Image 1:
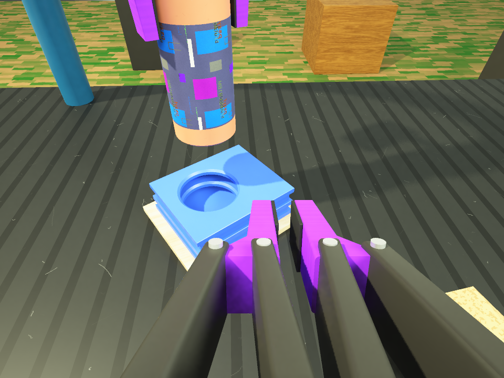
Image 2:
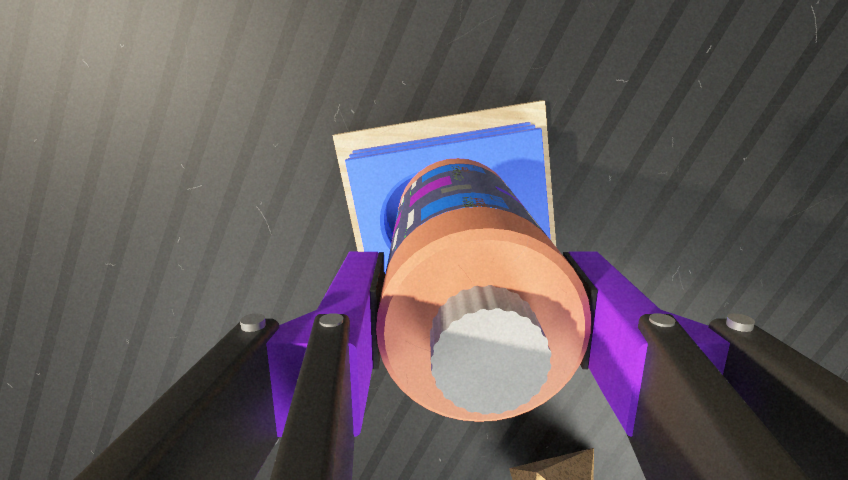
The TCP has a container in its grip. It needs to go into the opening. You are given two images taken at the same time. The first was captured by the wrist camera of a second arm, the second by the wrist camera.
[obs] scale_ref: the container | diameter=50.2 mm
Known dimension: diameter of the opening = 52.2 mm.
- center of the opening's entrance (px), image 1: x=208, y=188
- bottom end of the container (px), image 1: x=206, y=131
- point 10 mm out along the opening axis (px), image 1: x=207, y=180
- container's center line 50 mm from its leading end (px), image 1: x=198, y=71
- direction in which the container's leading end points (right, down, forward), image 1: [0.00, 0.74, 0.68]
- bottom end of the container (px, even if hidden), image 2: x=455, y=215
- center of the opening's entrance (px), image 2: x=431, y=221
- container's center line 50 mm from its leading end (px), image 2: x=464, y=252
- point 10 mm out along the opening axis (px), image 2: x=432, y=227
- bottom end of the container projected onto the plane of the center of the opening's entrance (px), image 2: x=450, y=189
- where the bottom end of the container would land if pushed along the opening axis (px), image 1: x=210, y=174

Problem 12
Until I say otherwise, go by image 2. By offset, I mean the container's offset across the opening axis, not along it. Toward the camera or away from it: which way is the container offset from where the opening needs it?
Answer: Toward

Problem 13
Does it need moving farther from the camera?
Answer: Yes.

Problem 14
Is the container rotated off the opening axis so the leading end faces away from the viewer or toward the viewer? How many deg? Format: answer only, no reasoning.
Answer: away, 1.4°

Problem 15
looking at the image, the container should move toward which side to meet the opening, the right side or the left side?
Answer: the left side
